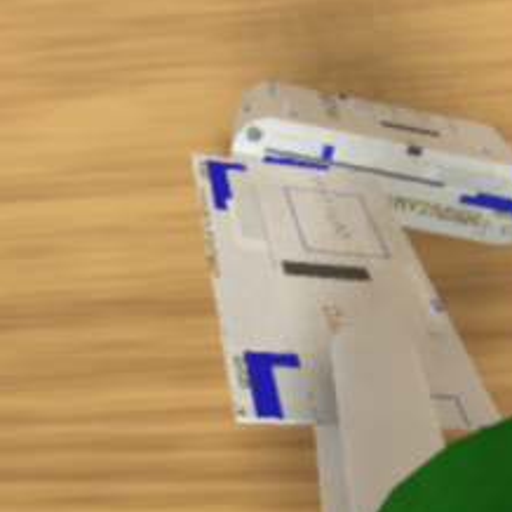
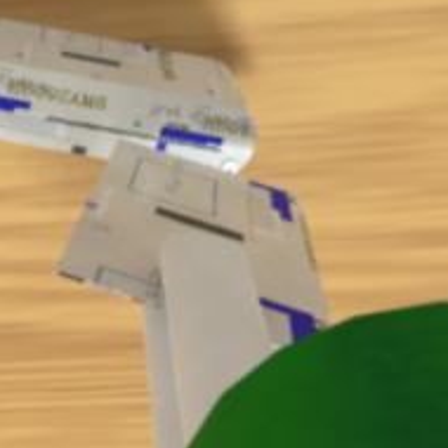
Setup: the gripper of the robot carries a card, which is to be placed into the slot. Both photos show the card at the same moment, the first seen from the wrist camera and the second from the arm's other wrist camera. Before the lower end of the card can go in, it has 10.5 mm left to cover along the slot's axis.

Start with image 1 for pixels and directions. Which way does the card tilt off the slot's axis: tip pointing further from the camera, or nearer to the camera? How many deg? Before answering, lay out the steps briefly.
Tip at (285, 166)
50 mm back along its center line: (329, 290)
If it were straight, that would be at (290, 256)
The difference has a component of 43.3 px further from the camera
At about 3.95 px/mm, that's 43.3 / 3.95 = 11.0 mm
Its tail end leans asin(11.0 / 50) = 13° that way, so its tip points nearer to the camera
Answer: 13 degrees nearer
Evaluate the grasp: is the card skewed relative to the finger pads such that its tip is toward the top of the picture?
Yes
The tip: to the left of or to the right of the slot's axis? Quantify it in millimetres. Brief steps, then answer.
Tip at (285, 166), slot at (355, 167)
Gap along the axis ≈ 10.5 mm
Pushed straight in, it lands at (285, 152)
Its miss has a component of 66.6 px to the left
Scale that way ≈ 3.43 px/mm
Offset = 66.6 / 3.43 = 19.4 mm
Answer: 19.4 mm left
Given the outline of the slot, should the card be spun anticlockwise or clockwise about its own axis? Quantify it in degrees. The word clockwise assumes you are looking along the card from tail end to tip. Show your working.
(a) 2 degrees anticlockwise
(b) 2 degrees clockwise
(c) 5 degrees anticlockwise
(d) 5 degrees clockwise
Across its tip, its midline runs from (196, 155) to (369, 176)
Matched to the slot, that would run from (195, 157) to (370, 174)
So it's rolled about 2° clockwise
Answer: a
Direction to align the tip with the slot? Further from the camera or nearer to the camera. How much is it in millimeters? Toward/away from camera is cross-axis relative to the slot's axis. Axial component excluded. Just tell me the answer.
8.3 mm further
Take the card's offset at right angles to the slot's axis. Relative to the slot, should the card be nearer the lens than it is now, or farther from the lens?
Farther
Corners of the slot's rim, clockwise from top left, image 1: (267, 148), (442, 182), (441, 187), (266, 152)
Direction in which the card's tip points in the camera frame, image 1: [-0.15, -0.55, 0.82]
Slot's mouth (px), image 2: (134, 134)
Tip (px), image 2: (206, 166)
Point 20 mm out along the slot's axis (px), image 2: (138, 168)
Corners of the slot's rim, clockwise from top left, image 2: (49, 116), (219, 148), (218, 152), (48, 121)
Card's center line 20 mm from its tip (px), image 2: (204, 190)
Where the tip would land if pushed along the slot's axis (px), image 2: (201, 148)
